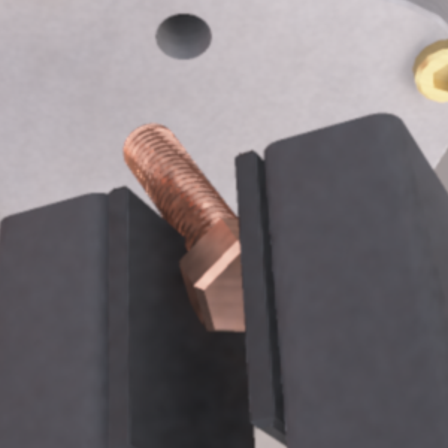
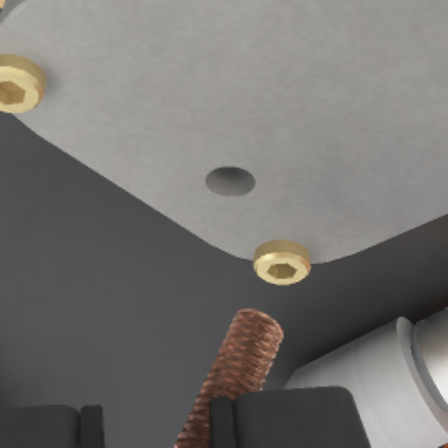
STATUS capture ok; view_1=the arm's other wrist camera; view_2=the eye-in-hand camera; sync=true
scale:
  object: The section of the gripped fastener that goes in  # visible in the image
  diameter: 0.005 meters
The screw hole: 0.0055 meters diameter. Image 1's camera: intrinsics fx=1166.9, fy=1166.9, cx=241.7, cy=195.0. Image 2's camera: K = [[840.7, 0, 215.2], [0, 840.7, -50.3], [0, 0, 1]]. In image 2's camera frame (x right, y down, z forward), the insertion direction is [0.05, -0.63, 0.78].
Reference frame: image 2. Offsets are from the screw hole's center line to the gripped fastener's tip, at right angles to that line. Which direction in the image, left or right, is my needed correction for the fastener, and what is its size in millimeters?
Left, 3 mm
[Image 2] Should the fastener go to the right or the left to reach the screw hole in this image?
The left
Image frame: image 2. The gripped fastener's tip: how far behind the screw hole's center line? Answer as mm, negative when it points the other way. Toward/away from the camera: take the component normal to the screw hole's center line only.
1
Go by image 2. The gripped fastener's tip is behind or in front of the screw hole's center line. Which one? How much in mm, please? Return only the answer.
1 mm behind
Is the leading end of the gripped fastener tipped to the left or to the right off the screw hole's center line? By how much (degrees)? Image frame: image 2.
22° right
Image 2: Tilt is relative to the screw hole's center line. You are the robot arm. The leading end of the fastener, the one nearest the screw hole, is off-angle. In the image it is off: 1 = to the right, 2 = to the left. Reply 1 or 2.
1
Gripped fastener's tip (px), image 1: [148, 147]
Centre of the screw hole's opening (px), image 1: [183, 36]
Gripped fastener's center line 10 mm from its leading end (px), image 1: [189, 203]
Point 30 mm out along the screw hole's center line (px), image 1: [189, 257]
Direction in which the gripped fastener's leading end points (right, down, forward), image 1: [-0.39, -0.49, 0.78]
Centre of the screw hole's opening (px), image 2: [230, 181]
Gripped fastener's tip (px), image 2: [260, 323]
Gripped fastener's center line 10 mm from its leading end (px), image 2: [215, 424]
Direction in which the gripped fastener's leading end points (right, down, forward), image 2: [0.43, -0.56, 0.71]
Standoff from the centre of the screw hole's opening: 15 mm
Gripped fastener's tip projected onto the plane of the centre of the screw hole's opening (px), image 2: [261, 187]
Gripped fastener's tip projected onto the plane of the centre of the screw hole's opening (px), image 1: [149, 45]
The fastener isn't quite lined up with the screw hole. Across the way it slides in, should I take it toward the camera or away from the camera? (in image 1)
toward
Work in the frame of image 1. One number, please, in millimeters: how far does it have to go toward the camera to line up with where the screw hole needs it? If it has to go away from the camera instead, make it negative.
+1 mm
